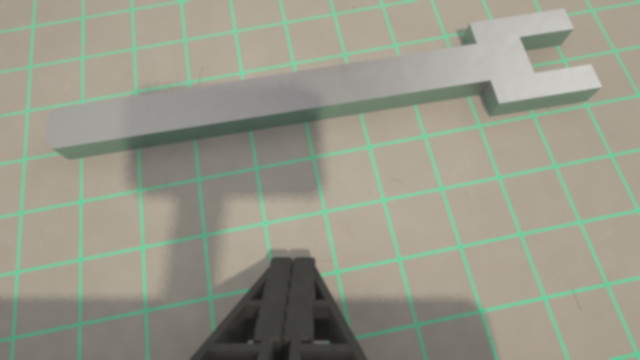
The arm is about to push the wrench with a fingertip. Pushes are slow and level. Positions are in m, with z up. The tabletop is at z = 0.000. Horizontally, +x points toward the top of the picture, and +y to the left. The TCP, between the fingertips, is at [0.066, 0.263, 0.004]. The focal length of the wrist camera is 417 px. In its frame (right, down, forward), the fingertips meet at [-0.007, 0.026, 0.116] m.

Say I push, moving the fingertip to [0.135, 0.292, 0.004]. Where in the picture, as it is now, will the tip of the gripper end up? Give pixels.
[212, 68]

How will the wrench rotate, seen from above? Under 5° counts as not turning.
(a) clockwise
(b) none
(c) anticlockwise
a
